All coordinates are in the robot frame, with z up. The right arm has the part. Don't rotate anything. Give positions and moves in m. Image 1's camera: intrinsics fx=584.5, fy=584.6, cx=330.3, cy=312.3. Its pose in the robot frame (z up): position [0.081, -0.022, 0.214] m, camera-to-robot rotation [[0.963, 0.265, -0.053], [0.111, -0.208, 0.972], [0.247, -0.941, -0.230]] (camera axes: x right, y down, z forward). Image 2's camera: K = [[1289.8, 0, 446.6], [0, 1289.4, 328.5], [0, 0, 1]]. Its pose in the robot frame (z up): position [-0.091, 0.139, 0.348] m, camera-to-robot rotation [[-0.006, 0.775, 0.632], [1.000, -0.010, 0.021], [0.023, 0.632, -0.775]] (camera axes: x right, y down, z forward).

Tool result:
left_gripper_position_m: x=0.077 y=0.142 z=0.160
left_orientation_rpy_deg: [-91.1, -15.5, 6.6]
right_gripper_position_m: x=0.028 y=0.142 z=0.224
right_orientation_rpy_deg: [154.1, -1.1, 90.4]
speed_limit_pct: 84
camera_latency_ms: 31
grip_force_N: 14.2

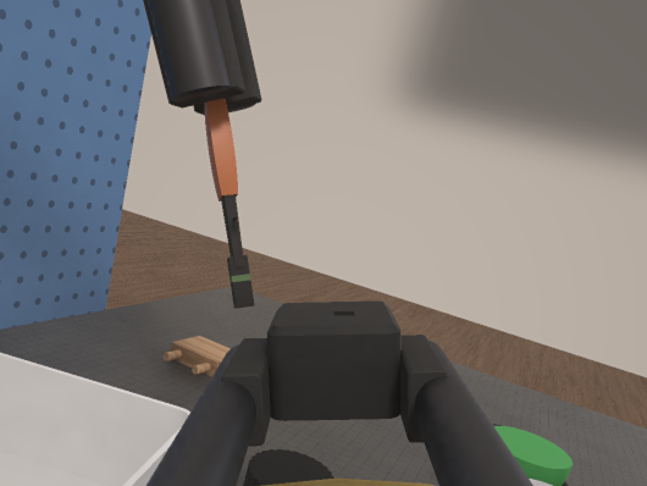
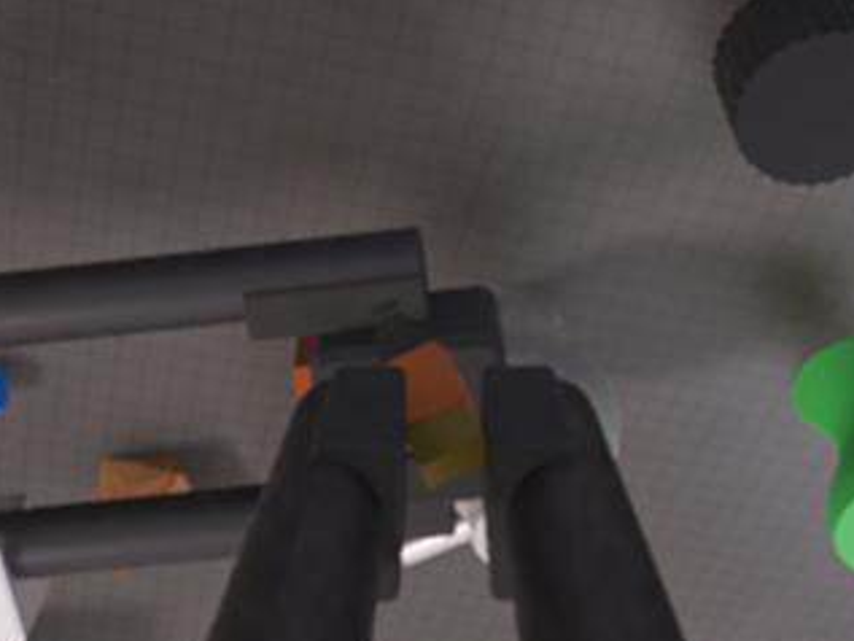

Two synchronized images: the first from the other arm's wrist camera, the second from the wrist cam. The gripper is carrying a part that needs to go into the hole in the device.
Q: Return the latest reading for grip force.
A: 14.2 N
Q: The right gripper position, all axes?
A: x=0.028 y=0.142 z=0.224
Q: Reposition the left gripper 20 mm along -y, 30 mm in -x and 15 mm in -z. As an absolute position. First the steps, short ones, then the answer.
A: Now at x=0.077 y=0.142 z=0.160
Move by x=-0.030 y=-0.020 z=-0.015
x: 0.077 - 0.030 = 0.047
y: 0.142 - 0.020 = 0.122
z: 0.160 - 0.015 = 0.145
Final answer: x=0.047 y=0.122 z=0.145
